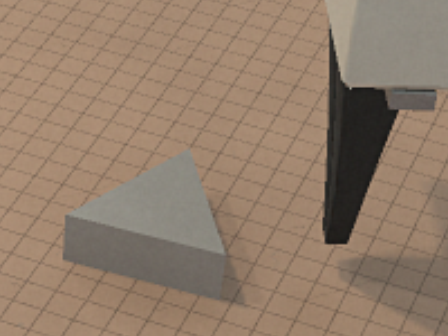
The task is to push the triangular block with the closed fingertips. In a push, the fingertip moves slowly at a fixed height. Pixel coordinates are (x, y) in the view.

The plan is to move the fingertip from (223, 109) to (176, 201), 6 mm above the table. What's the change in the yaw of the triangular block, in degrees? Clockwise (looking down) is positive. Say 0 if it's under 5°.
0
